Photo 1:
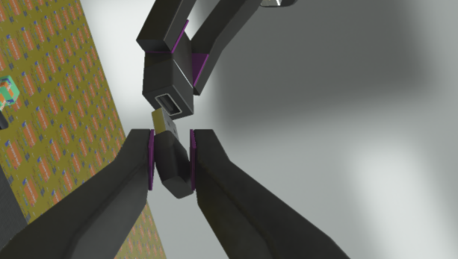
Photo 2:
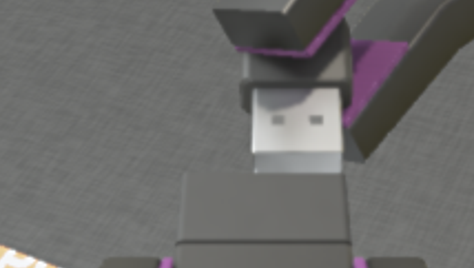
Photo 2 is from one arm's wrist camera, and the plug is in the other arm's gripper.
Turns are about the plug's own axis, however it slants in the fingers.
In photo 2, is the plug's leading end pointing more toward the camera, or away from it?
toward
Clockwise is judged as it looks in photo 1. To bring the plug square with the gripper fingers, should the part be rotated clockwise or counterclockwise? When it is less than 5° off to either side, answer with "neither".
clockwise
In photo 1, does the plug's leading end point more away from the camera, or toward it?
away
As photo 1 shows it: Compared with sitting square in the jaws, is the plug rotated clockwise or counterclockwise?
counterclockwise
